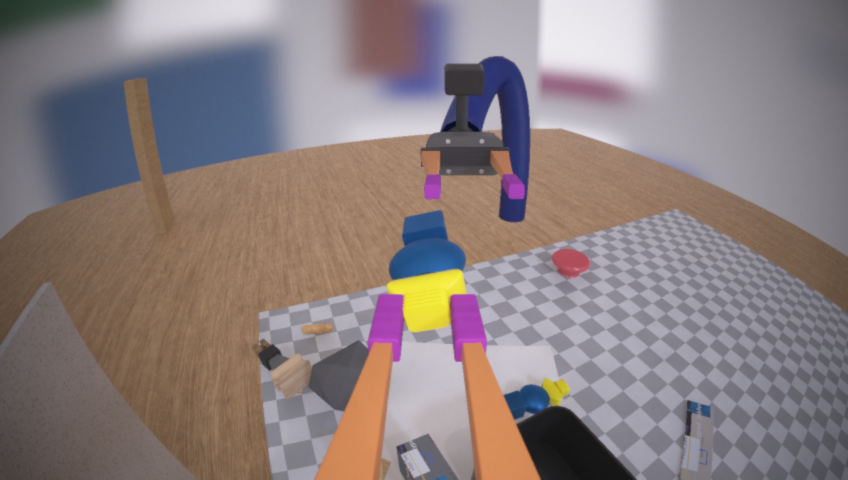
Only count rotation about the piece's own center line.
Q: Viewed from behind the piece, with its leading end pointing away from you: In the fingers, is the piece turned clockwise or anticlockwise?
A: anticlockwise

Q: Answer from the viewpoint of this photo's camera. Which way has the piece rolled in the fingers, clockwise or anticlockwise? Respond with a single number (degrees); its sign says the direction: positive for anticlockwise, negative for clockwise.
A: 12
